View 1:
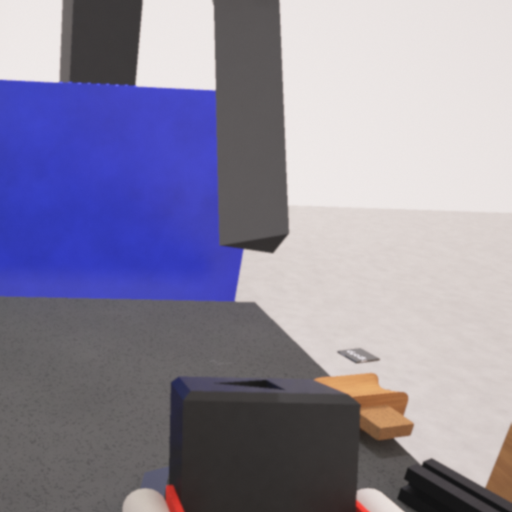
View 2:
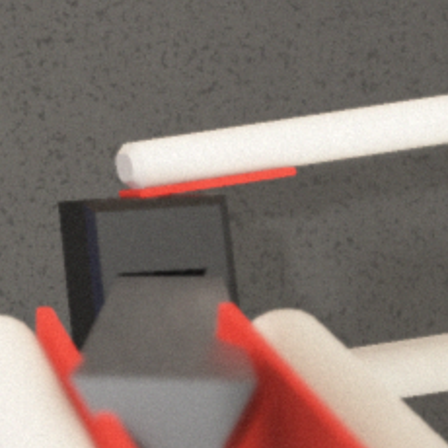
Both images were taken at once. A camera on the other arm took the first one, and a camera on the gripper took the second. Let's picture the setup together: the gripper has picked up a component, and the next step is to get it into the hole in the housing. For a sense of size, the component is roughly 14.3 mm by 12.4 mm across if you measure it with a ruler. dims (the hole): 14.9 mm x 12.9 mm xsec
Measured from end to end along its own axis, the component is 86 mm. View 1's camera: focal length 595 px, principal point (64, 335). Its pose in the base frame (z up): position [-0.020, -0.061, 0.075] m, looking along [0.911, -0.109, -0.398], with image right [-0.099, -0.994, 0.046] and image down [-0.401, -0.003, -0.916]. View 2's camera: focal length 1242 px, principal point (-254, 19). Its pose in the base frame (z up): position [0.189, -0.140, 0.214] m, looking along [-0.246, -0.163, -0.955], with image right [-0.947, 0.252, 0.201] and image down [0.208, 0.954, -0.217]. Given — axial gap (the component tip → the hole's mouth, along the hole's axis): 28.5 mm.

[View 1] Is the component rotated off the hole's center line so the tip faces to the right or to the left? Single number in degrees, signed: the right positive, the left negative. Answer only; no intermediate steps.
3
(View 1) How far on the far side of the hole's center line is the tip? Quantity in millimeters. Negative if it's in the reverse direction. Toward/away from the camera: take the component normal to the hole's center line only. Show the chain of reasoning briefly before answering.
Tip at (260, 244), hole at (254, 384)
Gap along the axis ≈ 28.5 mm
Pushed straight in, it lands at (255, 381)
Its miss has a component of 2.9 px further from the camera
Scale that way ≈ 0.65 px/mm
Offset = 2.9 / 0.65 = 4.5 mm
Answer: 4.5
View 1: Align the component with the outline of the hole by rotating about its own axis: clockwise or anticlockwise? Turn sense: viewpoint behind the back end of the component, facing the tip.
Anticlockwise
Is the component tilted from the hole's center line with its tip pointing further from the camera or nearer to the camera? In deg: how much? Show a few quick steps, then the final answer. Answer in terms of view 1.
If it were straight, the component would be seen about 95° from end-on
It's seen about 106° from end-on
Its back end leans 106 - 95 = 11° further from the camera, so its tip points nearer to the camera
Answer: 11° nearer
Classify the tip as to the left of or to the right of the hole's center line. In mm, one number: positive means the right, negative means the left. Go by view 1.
0.4
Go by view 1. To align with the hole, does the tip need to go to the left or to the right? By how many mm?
0.4 mm left
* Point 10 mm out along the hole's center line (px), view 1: (255, 334)
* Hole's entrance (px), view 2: (164, 296)
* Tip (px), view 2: (171, 305)
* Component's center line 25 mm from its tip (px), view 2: (170, 329)
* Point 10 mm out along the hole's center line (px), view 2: (177, 302)
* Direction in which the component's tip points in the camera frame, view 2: [0.33, 0.10, 0.94]
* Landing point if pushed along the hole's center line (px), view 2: (137, 289)
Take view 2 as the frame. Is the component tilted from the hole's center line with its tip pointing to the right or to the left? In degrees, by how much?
12° right
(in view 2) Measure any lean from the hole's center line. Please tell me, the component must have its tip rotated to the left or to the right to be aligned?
To the left.
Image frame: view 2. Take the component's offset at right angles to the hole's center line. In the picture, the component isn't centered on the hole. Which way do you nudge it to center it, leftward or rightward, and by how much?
Rightward, 4.4 mm
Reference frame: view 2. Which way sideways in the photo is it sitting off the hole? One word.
left
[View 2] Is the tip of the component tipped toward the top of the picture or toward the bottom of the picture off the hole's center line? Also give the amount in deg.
2° up
